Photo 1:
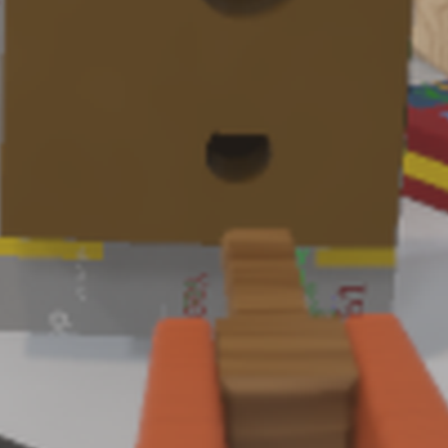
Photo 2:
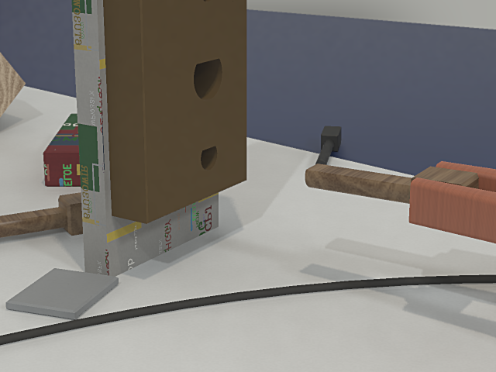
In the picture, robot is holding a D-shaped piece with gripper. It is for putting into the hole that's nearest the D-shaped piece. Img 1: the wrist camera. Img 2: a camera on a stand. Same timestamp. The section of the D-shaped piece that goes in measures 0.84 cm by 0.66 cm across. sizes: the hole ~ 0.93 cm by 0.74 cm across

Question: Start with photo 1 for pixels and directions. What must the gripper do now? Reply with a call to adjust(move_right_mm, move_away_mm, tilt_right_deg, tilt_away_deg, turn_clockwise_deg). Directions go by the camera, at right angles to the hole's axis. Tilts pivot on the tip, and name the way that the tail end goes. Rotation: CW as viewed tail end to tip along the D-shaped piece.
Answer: adjust(-0.1, 0.4, 1, 2, 2)
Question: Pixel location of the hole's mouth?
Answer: [238, 153]
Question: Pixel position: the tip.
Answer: [257, 248]
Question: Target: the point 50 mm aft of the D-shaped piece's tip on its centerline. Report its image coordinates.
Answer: [286, 431]
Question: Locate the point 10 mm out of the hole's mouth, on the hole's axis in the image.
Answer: [242, 175]
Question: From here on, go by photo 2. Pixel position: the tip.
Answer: [311, 174]
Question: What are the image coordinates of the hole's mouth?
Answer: [209, 156]
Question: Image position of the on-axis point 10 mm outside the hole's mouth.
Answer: [234, 161]
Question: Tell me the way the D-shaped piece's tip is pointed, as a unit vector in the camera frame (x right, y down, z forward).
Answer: [-0.83, -0.14, 0.54]
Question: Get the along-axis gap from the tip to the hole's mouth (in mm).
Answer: 38.9 mm
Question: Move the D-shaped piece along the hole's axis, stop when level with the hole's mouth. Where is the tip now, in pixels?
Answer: [209, 155]
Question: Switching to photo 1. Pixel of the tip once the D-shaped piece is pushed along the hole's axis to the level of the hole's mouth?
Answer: [238, 150]
